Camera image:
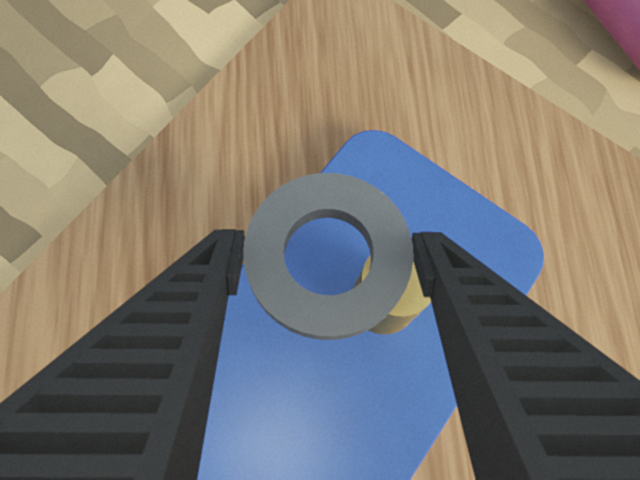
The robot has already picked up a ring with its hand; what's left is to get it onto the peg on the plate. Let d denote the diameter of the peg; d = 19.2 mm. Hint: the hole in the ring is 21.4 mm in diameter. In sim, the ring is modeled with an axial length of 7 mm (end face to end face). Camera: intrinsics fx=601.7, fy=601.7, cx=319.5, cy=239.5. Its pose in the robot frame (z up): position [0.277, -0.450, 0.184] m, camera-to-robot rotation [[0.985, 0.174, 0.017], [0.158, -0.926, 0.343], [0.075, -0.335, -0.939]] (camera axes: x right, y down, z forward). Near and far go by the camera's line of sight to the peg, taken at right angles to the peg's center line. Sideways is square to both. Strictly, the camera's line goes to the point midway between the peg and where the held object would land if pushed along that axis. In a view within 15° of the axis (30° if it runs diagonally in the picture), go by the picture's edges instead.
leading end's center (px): x=327, y=258
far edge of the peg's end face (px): x=414, y=247
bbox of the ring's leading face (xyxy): [246, 183, 408, 340]
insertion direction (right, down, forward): [-0.08, 0.33, 0.94]
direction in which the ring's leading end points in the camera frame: [-0.03, 0.30, 0.95]
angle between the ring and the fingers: 47°
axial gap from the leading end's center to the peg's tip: 3.4 mm
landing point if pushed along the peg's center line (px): x=326, y=262
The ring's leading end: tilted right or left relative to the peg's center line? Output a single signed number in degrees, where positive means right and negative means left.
2
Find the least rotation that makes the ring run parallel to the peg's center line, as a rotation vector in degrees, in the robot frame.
[-3, 2, 0]
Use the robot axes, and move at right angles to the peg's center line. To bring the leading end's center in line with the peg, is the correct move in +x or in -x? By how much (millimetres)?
19.0 mm +x
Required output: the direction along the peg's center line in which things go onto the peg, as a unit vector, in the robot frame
[0.00, 0.00, -1.00]
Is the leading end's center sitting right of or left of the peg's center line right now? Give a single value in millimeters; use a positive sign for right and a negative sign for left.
-18.4
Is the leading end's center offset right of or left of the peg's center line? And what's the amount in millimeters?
18.4 mm left
